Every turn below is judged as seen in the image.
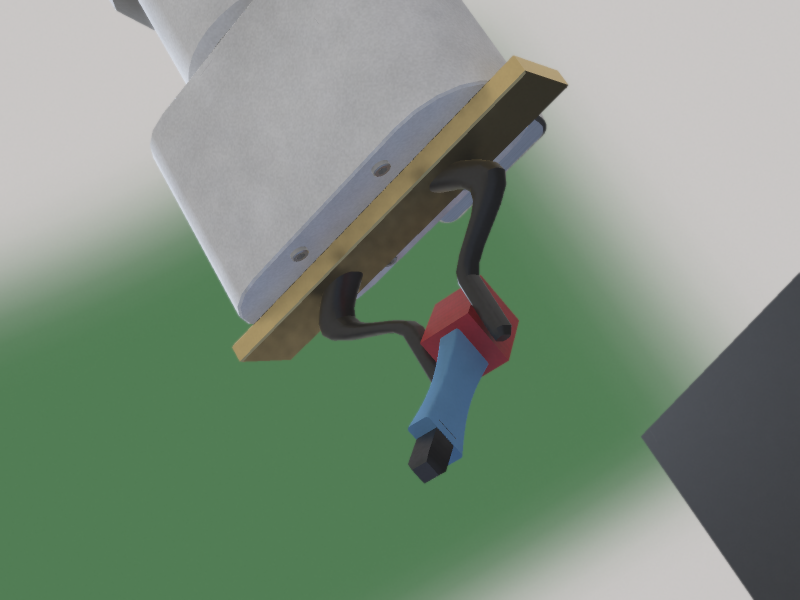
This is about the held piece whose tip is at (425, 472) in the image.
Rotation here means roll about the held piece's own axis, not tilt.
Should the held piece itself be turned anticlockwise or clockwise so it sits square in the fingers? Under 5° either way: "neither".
anticlockwise
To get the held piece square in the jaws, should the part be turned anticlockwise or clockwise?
anticlockwise
